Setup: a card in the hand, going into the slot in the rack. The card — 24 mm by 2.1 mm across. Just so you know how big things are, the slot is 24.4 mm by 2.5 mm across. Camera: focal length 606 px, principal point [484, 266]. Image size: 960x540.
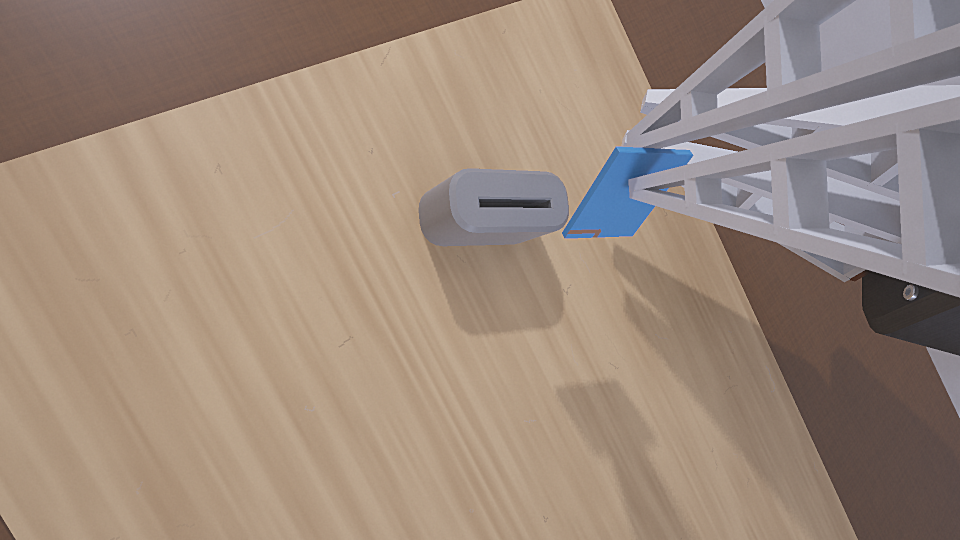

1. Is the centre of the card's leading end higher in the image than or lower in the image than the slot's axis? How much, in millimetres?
lower, 17 mm
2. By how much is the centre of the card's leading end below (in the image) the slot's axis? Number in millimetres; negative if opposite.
17
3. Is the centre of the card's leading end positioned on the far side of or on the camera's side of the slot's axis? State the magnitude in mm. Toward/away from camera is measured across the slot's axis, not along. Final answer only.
far side, 14 mm
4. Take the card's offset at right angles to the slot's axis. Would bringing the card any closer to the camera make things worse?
No
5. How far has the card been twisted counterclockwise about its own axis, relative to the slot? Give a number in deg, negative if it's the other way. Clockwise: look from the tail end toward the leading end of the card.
0
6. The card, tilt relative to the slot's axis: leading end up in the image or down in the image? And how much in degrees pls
down, 30 degrees
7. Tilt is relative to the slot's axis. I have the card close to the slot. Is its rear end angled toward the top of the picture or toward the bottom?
Top
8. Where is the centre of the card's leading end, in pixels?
[597, 235]
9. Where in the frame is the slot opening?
[517, 203]
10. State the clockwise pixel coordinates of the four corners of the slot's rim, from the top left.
[479, 198], [551, 199], [552, 207], [480, 207]
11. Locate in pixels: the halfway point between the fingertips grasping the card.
[634, 166]
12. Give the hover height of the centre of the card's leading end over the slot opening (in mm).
12 mm
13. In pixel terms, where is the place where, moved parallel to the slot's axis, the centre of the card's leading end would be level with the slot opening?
[573, 242]
